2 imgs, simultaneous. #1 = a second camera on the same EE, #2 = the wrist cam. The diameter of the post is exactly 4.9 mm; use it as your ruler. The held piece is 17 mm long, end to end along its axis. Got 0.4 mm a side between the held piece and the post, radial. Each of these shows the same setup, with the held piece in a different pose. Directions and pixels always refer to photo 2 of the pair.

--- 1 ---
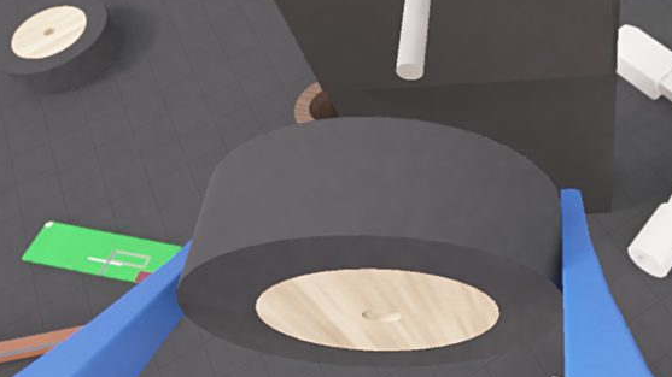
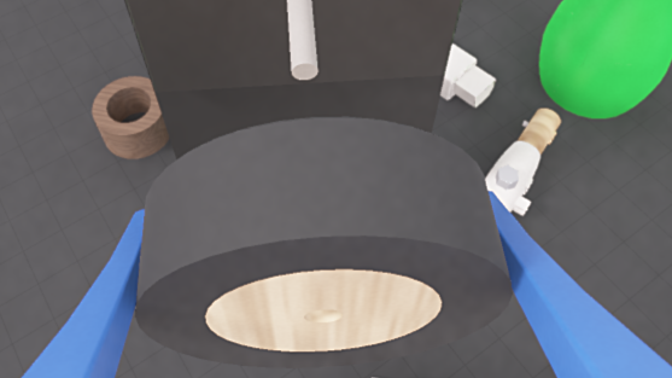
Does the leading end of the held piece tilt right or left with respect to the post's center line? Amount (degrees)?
0.0°
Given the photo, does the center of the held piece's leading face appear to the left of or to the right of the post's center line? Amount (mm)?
0.0 mm
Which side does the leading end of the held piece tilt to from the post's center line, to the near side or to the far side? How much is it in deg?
0.0°
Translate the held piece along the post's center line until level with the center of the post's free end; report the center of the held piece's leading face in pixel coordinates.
(304, 71)
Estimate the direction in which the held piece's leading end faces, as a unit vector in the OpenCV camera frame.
[-0.05, -0.80, 0.60]

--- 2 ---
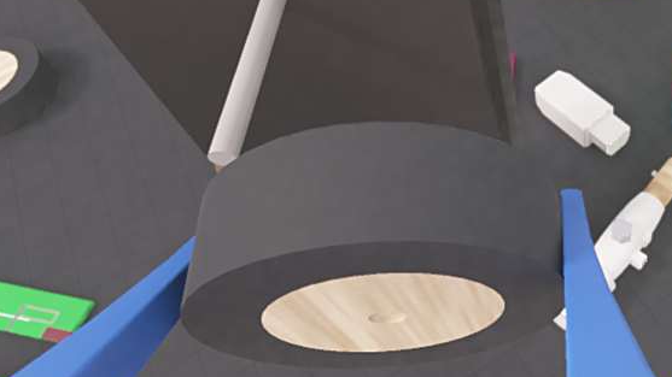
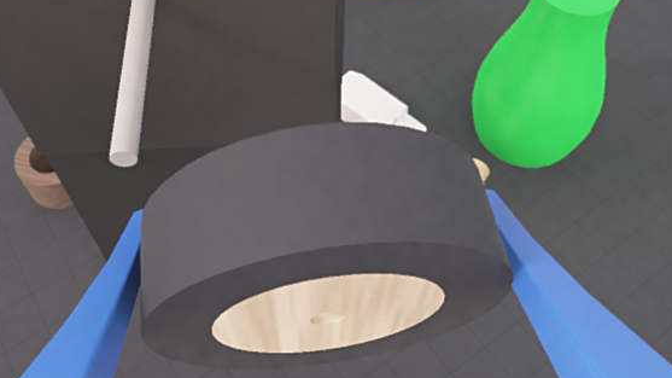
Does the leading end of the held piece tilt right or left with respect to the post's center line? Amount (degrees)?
5.1° left
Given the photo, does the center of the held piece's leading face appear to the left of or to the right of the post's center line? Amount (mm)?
32.1 mm right
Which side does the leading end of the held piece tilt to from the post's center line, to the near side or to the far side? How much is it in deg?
3.0° to the near side
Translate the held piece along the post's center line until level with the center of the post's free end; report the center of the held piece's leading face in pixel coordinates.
(306, 134)
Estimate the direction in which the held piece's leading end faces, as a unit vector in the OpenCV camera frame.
[-0.13, -0.81, 0.57]

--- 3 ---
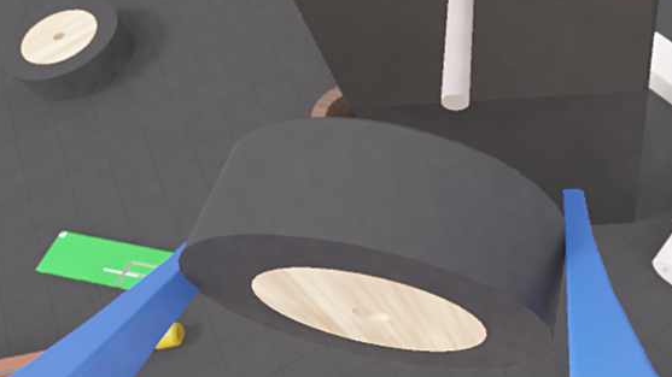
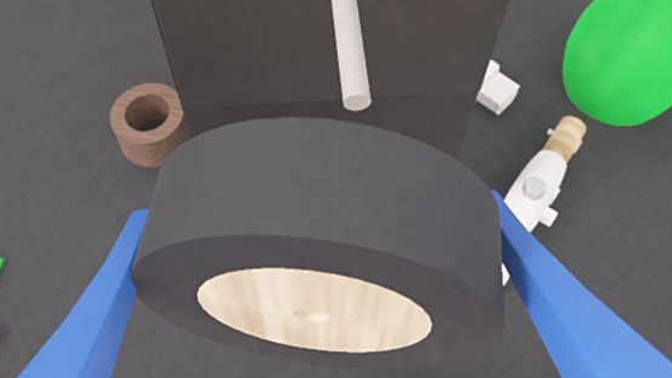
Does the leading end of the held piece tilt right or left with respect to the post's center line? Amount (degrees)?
10.5° right
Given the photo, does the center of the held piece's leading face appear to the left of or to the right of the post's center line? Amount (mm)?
7.3 mm left
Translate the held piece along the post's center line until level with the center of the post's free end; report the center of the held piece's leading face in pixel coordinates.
(316, 104)
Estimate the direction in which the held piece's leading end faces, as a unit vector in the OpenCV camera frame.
[0.14, -0.80, 0.58]

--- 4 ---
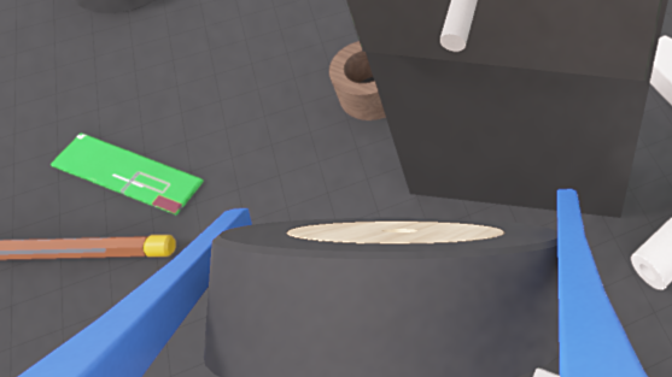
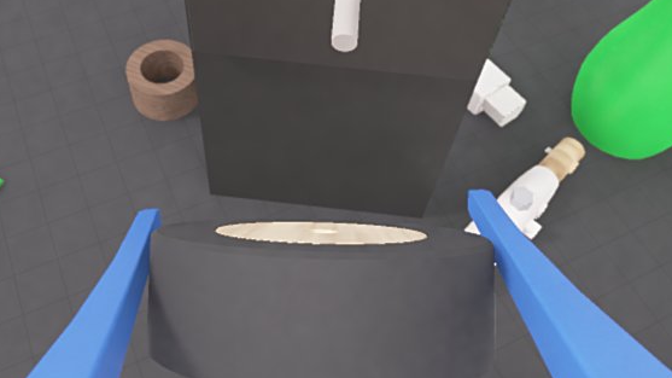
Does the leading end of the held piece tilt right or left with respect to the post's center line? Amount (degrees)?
3.9° left
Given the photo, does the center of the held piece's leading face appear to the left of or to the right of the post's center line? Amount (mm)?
1.3 mm left
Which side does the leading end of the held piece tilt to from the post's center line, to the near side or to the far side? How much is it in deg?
31.3° to the near side
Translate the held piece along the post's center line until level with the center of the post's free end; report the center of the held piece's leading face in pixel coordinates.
(336, 54)
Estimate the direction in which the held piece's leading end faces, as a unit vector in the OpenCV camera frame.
[0.02, -0.99, 0.10]

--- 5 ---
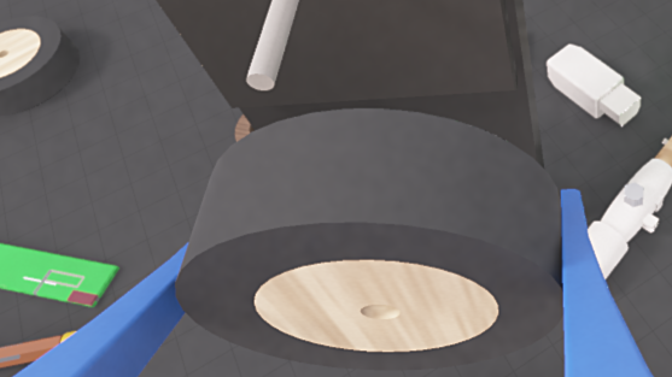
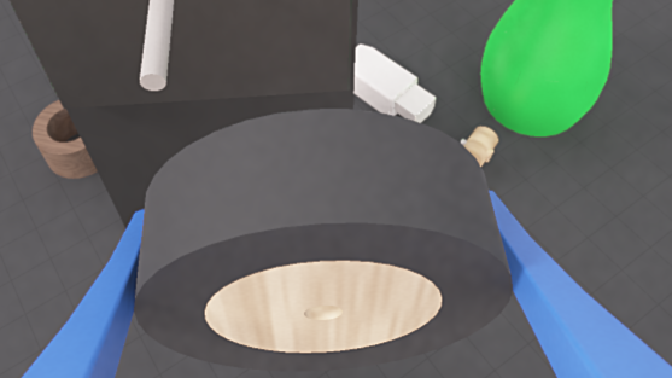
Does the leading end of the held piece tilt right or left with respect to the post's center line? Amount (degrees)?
0.0°
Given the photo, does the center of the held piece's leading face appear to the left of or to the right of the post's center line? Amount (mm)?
28.5 mm right
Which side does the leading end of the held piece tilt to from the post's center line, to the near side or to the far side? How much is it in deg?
0.0°
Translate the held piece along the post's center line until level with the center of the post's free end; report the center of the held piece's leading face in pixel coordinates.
(304, 71)
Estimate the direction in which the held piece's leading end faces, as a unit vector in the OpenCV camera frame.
[-0.04, -0.78, 0.63]
